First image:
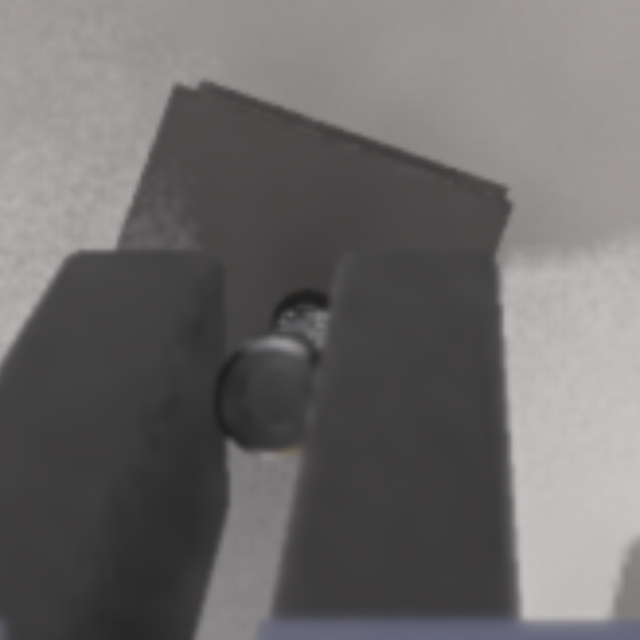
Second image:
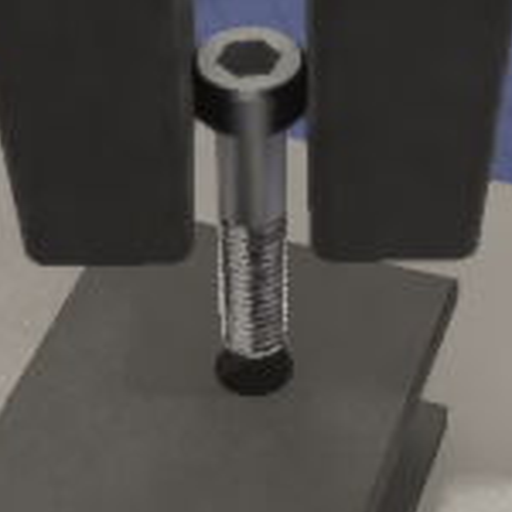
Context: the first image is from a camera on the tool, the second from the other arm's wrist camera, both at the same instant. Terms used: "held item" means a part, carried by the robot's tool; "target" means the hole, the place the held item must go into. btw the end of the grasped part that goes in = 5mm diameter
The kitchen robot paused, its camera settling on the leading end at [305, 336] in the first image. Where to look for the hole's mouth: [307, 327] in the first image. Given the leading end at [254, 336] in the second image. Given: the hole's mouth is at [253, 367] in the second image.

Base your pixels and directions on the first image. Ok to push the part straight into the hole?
Yes. It's lined up and straight, so slide it straight in.
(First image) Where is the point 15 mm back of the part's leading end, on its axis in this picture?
[287, 370]
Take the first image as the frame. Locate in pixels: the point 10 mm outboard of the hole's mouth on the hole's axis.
[296, 348]
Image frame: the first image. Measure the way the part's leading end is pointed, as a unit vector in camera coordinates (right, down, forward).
[0.00, 0.05, 1.00]
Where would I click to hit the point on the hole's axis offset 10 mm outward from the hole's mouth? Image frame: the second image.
[251, 272]
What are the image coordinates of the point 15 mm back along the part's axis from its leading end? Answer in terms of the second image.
[251, 184]
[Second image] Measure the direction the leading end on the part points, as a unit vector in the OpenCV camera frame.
[0.01, 0.69, 0.73]
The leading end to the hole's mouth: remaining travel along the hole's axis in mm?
3.6 mm
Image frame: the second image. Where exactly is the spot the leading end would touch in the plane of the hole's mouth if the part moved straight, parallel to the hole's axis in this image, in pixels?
[255, 369]
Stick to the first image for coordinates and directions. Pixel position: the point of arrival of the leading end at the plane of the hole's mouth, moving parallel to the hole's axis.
[309, 329]
